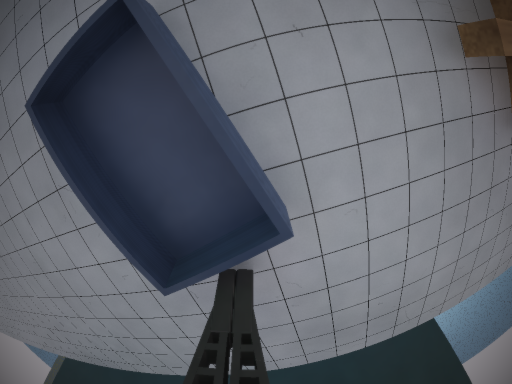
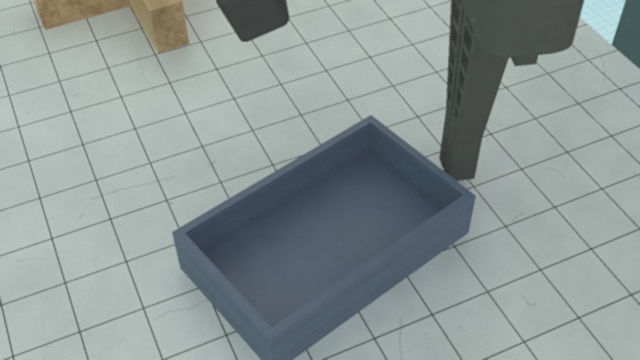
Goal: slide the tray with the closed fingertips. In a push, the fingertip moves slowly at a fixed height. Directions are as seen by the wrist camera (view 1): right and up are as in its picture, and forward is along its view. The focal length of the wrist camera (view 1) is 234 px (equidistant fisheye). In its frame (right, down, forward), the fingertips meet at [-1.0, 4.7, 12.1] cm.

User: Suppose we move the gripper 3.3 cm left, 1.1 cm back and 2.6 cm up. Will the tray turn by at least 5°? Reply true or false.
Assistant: true

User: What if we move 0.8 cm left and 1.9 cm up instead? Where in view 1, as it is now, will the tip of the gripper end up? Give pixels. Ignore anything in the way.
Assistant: [222, 245]

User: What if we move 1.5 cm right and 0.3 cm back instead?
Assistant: [264, 280]

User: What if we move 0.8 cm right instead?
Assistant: [251, 278]

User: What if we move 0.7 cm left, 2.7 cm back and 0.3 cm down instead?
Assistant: [216, 305]
